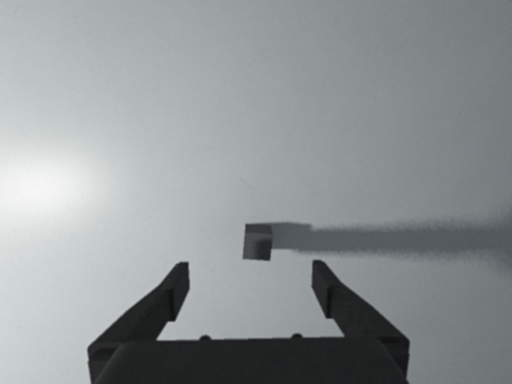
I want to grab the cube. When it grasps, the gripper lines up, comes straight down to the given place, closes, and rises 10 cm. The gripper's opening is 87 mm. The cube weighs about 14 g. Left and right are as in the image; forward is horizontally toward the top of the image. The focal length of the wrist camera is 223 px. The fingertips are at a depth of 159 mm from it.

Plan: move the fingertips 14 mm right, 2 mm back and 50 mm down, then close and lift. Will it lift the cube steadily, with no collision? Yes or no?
Yes

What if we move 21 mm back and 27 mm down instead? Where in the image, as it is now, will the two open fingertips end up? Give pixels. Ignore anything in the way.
[199, 281] and [301, 279]

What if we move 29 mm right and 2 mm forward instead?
[230, 272] and [351, 270]
